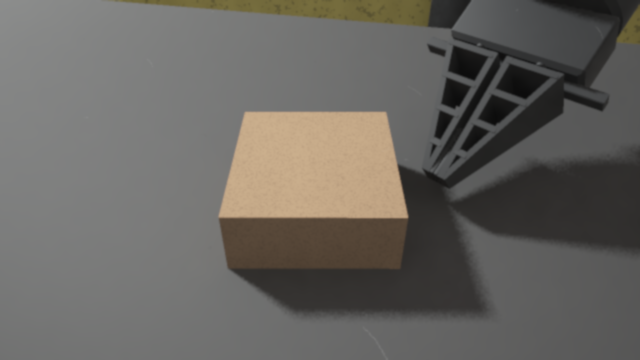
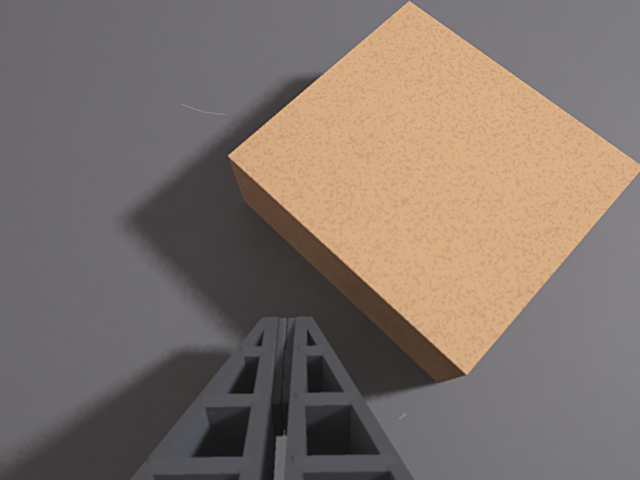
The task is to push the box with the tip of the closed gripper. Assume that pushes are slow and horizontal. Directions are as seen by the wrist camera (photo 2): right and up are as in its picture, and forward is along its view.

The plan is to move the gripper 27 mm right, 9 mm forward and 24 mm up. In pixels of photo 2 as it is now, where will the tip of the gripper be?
[376, 249]

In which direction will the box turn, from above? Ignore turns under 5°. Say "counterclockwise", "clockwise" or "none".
none
